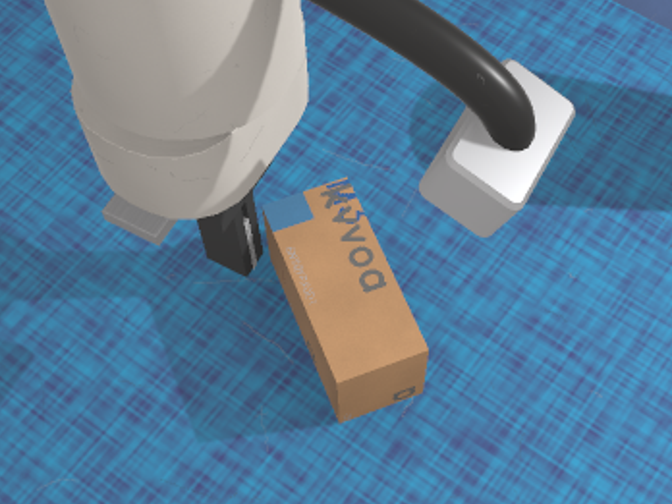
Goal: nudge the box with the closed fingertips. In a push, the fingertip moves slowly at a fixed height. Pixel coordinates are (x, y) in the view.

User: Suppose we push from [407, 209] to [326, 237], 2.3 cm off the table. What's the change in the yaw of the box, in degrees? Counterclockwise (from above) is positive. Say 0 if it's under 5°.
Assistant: 25
